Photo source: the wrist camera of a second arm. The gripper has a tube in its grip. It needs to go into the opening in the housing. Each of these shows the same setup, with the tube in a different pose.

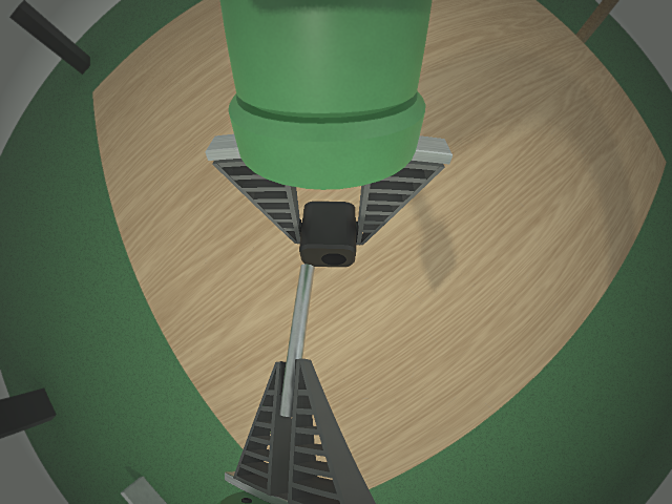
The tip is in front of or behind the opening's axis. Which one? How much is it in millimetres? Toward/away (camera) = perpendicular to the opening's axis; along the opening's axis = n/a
7 mm in front
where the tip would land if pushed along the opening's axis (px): [308, 252]
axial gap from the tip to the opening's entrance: 9 mm

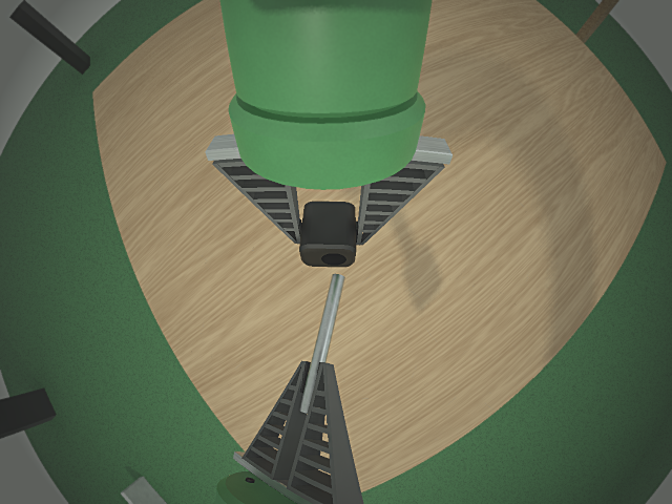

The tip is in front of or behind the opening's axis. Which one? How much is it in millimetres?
3 mm behind
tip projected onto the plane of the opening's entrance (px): [338, 262]
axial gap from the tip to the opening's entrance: 9 mm
